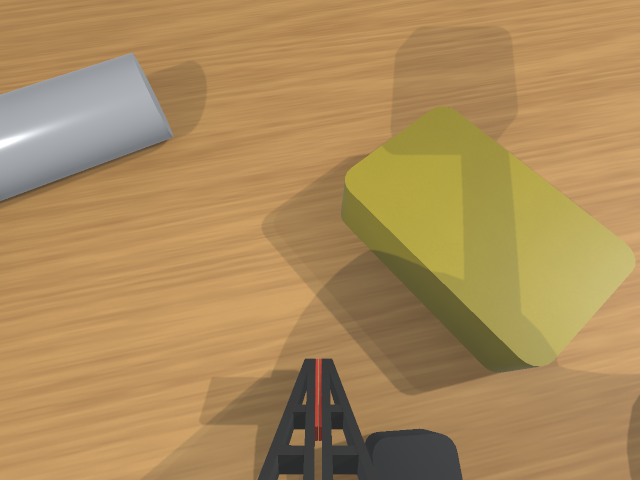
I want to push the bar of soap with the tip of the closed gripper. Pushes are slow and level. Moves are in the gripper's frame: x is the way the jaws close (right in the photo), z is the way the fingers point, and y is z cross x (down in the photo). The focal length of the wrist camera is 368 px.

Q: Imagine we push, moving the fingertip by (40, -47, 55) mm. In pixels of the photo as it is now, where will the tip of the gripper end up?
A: (418, 177)

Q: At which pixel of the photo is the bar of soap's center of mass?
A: (469, 232)

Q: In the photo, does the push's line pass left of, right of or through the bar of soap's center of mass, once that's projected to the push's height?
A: Left of it

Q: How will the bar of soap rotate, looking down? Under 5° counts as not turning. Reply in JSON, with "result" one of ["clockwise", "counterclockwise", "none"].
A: {"result": "clockwise"}

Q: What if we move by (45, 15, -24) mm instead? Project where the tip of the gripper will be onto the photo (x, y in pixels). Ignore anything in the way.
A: (476, 468)

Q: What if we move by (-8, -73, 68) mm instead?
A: (299, 106)
